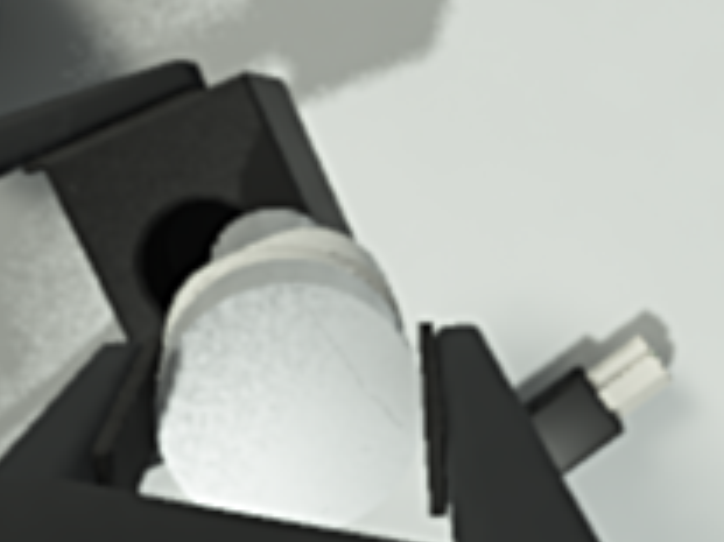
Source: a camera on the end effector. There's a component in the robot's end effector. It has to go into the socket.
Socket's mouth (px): x=205, y=264
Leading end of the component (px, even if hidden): x=275, y=271
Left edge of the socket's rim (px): x=139, y=265
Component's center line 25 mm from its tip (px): x=281, y=324
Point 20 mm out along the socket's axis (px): x=183, y=282
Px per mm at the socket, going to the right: 7.5
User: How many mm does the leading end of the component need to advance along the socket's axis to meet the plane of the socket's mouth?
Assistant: Hard to tell from nearly end-on: about 8 to 29 mm. A look from the side would help.
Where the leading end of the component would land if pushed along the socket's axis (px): x=282, y=262
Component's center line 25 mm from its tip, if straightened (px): x=256, y=298
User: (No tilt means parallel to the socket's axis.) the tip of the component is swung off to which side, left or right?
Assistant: left
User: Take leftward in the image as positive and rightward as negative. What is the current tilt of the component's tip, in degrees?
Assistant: 6.1°
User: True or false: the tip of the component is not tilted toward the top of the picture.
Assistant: False
